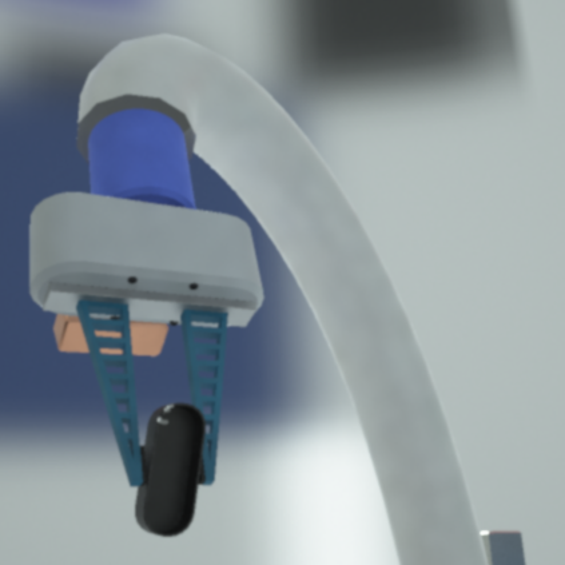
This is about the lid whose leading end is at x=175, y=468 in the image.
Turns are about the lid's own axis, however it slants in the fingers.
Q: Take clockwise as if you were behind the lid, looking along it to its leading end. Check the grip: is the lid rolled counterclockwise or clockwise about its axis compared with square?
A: counterclockwise
